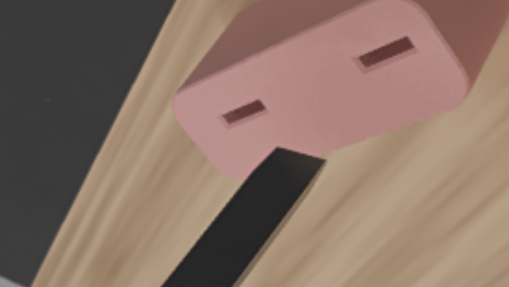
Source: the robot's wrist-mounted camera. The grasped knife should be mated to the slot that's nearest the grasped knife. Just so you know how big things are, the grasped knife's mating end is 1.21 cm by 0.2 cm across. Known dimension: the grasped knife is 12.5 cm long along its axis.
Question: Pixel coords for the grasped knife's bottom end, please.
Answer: (301,154)
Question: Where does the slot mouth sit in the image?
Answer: (384,54)
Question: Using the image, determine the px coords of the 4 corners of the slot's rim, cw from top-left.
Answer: (356,59), (405,38), (413,49), (364,70)
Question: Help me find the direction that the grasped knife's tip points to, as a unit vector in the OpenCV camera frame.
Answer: [0.56, -0.68, 0.47]
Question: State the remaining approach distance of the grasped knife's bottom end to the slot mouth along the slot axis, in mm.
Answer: 33.1 mm
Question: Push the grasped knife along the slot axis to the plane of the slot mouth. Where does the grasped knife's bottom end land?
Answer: (362,57)
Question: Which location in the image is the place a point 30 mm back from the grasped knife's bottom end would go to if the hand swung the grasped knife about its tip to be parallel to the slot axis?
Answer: (235,259)
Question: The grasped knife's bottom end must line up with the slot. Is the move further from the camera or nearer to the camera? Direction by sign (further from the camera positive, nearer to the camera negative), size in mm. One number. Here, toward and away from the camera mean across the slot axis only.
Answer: -3.6
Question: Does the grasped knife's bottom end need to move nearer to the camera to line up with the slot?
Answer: yes
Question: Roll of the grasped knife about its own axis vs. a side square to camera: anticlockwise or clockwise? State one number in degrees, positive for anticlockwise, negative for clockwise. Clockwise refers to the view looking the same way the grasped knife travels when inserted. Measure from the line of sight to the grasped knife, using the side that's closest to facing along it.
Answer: +33
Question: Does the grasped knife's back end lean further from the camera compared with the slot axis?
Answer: yes
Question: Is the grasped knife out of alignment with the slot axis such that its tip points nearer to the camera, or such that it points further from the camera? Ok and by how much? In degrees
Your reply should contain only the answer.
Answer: nearer, 5°
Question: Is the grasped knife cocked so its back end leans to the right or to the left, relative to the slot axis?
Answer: left
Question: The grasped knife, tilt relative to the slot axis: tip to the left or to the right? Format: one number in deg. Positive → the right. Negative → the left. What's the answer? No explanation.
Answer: +4
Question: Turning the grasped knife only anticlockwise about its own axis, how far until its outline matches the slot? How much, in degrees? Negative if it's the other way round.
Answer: +32
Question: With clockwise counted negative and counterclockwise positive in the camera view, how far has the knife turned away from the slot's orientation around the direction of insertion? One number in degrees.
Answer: -32°
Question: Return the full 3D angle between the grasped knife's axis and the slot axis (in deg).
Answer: 7°
